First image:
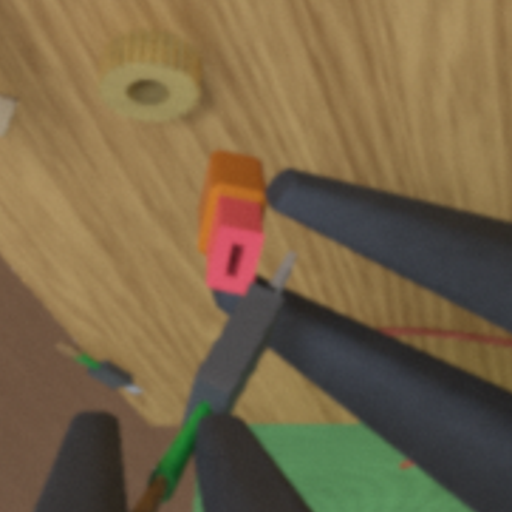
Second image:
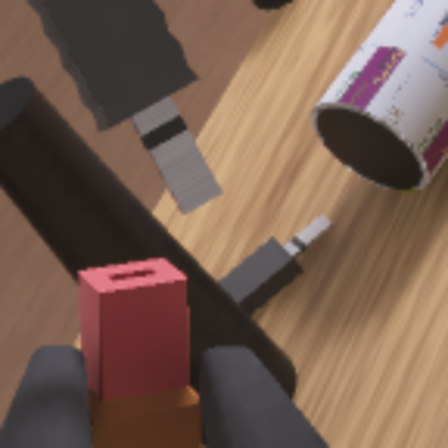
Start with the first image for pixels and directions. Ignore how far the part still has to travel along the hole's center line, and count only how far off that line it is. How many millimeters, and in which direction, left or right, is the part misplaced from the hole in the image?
8.9 mm, right

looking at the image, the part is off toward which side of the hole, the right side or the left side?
the right side

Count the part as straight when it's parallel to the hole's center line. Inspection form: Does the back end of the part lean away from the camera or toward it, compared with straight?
The back end leans 15° away from the camera.

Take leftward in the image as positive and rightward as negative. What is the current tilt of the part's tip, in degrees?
-26°

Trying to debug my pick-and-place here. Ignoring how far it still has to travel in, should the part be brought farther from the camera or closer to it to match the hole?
Farther
